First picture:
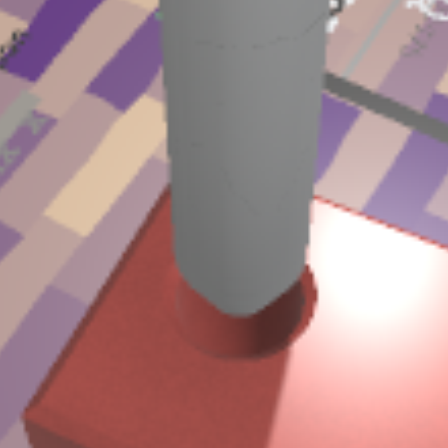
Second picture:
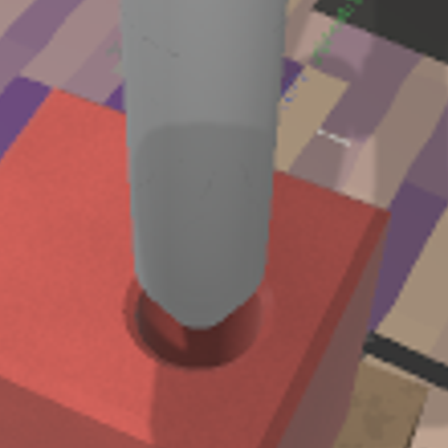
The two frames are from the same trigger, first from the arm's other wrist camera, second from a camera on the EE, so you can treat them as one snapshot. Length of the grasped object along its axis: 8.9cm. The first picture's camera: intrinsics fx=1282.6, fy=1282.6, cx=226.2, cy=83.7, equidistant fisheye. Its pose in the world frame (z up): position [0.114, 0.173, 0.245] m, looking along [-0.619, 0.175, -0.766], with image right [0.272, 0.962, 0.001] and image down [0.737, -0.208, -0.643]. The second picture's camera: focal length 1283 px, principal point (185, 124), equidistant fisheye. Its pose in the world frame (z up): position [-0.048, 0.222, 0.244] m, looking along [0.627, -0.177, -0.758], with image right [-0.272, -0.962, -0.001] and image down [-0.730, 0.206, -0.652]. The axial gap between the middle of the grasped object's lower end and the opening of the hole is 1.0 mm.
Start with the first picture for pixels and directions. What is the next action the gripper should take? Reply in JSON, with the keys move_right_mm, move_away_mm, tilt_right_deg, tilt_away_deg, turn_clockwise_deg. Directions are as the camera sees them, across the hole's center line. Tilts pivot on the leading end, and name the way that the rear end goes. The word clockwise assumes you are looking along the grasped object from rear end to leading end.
{"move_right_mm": 0.0, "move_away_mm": 0.1, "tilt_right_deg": 0, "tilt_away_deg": 0, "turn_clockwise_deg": 0}
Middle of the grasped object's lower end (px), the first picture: (240, 289)
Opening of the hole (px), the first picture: (240, 293)
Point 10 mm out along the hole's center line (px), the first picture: (240, 250)
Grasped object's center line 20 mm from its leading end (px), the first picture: (241, 196)
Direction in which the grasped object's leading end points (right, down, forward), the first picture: [0.00, 0.65, 0.76]
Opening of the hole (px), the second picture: (199, 307)
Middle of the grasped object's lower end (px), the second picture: (199, 302)
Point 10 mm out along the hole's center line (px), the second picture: (199, 262)
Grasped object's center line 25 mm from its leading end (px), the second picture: (201, 180)
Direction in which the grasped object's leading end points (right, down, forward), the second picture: [0.00, 0.65, 0.76]
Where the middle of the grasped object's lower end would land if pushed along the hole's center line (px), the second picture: (199, 306)
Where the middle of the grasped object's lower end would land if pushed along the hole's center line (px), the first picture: (240, 293)
